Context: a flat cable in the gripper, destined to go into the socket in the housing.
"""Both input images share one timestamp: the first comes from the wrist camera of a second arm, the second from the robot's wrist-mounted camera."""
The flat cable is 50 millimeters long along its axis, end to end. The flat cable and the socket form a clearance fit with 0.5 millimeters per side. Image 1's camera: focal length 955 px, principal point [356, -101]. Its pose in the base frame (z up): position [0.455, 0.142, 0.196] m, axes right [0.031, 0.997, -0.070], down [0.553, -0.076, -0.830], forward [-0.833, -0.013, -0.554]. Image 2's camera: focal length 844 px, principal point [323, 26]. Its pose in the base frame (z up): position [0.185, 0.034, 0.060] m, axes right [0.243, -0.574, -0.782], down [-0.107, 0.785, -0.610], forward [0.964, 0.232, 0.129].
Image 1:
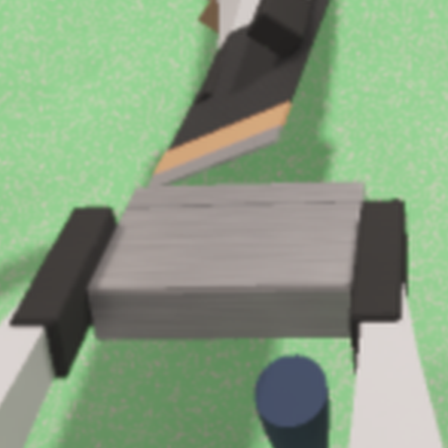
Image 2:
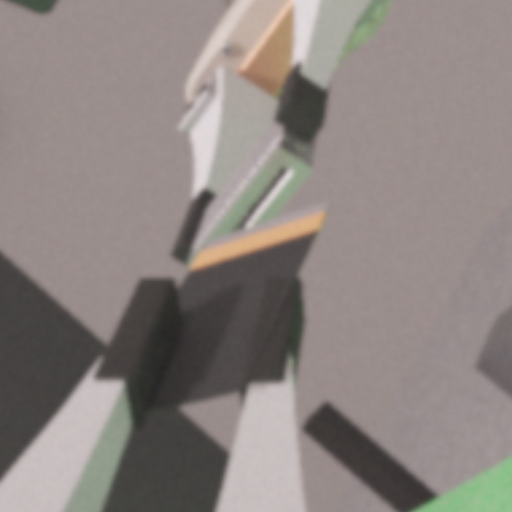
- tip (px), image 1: [208, 167]
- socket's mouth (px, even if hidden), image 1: [251, 207]
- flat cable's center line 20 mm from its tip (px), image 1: [241, 95]
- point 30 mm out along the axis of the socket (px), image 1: [278, 110]
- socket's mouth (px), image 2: [247, 219]
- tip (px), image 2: [268, 222]
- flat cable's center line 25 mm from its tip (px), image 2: [223, 301]
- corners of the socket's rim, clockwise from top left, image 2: [283, 167], [290, 172], [214, 268], [207, 263]
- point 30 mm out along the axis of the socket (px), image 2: [223, 307]
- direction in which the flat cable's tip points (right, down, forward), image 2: [0.26, -0.34, 0.90]
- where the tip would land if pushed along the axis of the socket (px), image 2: [276, 189]
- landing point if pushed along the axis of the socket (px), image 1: [191, 214]
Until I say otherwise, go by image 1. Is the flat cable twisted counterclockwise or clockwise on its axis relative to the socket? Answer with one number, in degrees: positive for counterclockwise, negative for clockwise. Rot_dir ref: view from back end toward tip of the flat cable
-27
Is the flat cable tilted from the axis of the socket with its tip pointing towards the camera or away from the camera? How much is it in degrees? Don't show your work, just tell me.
11 degrees away
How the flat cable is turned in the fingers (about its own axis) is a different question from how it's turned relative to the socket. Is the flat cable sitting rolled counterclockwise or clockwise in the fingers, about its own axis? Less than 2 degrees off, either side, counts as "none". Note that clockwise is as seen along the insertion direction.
counterclockwise
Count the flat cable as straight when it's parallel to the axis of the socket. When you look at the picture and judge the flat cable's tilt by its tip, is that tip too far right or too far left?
The tip is too far left.
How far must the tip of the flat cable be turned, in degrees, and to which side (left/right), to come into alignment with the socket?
3 degrees, right
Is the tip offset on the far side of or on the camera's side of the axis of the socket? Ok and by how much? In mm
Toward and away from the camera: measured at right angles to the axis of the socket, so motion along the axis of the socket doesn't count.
4.6 mm to the far side
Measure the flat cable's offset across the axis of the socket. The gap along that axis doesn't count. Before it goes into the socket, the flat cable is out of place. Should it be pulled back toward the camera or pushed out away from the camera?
Pulled back
